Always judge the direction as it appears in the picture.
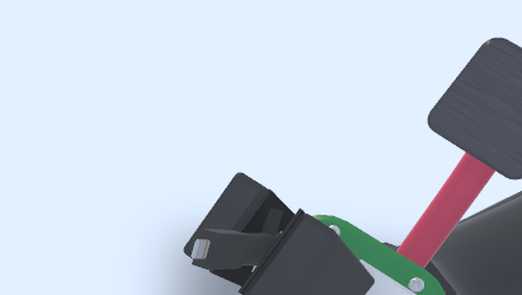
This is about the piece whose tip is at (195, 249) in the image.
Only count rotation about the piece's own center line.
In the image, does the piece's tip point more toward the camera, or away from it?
Toward
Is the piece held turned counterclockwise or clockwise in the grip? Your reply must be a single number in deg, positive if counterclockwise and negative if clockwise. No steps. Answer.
17
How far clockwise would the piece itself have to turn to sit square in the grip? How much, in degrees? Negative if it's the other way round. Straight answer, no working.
17
